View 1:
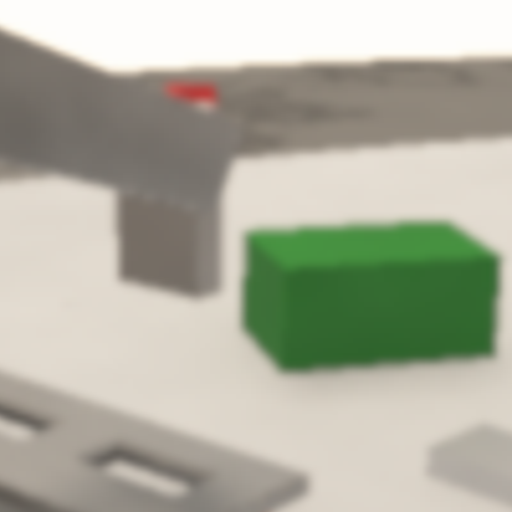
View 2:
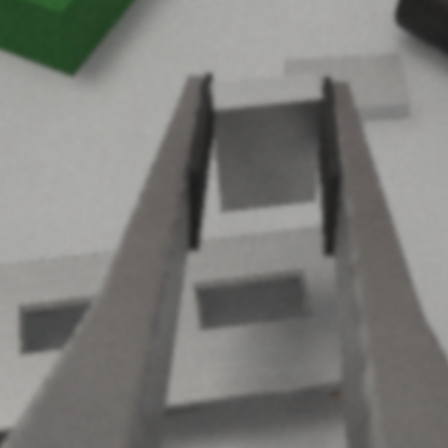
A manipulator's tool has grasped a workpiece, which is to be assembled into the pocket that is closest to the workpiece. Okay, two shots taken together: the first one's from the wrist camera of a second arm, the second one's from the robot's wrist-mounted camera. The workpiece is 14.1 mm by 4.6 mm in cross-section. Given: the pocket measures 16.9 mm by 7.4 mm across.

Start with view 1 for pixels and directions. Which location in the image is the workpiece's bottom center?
(170, 286)
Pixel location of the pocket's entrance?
(144, 465)
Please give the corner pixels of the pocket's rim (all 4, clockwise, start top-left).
(79, 457), (118, 441), (211, 474), (173, 491)
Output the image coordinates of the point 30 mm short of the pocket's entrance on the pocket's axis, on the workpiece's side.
(143, 247)
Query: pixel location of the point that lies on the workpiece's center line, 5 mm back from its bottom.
(169, 248)
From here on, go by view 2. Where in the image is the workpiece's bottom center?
(266, 195)
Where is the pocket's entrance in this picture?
(252, 299)
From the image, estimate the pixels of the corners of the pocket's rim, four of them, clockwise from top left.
(198, 286), (299, 273), (308, 312), (204, 326)
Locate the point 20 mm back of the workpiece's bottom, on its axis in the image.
(266, 109)
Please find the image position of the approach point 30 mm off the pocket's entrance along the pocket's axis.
(256, 189)
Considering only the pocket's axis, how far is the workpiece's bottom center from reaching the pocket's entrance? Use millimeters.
24.6 mm
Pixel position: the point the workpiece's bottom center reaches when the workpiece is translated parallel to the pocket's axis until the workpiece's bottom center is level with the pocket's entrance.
(262, 282)
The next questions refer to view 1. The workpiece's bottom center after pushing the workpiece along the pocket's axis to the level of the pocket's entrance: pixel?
(170, 463)
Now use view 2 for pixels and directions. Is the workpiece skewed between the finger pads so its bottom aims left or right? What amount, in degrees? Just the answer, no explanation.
right, 1°
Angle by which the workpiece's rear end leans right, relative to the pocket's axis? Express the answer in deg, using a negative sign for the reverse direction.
-1
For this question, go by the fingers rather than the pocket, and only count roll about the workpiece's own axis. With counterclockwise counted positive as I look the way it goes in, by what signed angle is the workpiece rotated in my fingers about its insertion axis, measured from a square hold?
10°
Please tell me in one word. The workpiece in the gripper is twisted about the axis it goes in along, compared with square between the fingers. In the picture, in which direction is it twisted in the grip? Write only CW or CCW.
CCW
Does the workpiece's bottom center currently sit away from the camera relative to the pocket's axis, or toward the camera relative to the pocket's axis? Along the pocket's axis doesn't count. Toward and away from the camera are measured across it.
away
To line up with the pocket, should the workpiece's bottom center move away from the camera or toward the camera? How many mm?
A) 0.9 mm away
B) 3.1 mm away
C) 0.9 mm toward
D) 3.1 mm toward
D
